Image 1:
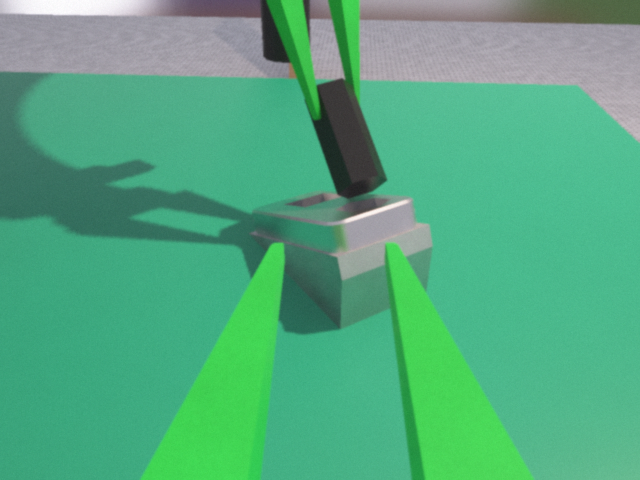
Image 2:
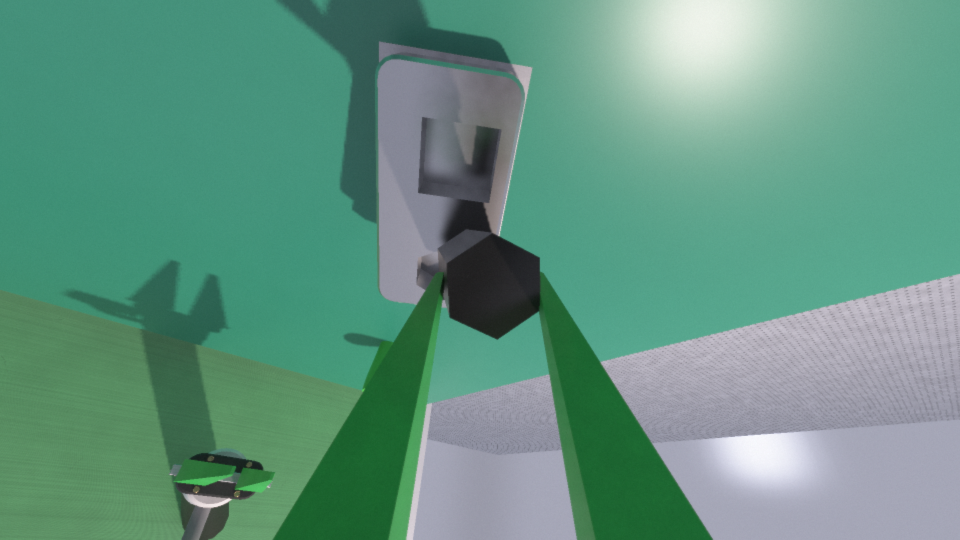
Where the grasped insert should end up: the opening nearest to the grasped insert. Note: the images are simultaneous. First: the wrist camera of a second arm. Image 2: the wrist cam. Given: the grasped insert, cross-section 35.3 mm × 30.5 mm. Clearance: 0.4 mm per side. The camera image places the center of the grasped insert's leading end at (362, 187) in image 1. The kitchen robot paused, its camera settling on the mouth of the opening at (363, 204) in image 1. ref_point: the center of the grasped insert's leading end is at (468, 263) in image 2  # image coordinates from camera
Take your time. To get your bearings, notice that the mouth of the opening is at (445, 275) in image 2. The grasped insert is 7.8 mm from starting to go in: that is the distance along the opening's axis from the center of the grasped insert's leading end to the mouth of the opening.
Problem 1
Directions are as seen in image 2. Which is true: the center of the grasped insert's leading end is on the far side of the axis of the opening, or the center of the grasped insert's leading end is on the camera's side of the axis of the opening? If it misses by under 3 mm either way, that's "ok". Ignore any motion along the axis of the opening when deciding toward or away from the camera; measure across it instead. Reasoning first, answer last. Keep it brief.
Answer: Image 2: leading end at (468, 263), opening at (445, 275)
Image 1: leading end at (362, 187), opening at (363, 204)
Let g be the gap along the axis, d the offset away from image 2's camera, and s the offset to the right in image 2
s ≈ 11.3 mm
In image 2 it looks -8.1 mm out along the axis: 0.57 g + 0.82 d - 0.04 s = -8.1
In image 1 it looks 11.0 mm out along the axis: 0.98 g - 0.16 d + 0.1 s = 11.0
Solving: g = 7.7 mm, d = -14.7 mm
Answer: camera's side

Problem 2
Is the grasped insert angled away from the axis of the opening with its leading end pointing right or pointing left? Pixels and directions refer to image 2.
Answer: left

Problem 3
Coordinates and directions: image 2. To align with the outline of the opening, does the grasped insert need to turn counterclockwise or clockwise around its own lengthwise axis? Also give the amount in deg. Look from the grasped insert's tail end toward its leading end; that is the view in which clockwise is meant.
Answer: 9° clockwise

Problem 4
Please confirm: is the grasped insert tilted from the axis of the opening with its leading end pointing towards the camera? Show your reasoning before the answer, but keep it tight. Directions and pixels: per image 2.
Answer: Leading end at (468, 263)
50 mm back along its center line: (483, 277)
If it were straight, that would be at (462, 329)
The difference has a component of 45.1 px towards the camera
At about 1.99 px/mm, that's 45.1 / 1.99 = 22.7 mm
Its tail end leans asin(22.7 / 50) = 27° that way, so its leading end points away from the camera
Answer: no
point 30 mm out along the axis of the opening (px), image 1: (354, 157)
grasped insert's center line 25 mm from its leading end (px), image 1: (350, 154)
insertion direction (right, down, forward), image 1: [0.20, 0.95, 0.23]
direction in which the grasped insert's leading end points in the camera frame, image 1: [0.31, 0.92, -0.23]
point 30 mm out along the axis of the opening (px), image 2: (439, 309)
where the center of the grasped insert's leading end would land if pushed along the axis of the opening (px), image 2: (468, 255)
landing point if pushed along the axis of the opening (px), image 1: (364, 199)
